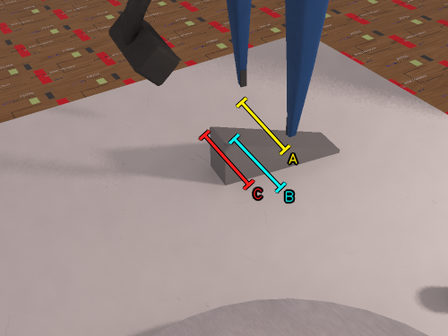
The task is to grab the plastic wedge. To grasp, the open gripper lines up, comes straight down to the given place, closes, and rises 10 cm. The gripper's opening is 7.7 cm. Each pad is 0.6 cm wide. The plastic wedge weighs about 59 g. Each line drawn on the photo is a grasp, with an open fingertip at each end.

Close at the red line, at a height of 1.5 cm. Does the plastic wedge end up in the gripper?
Yes.
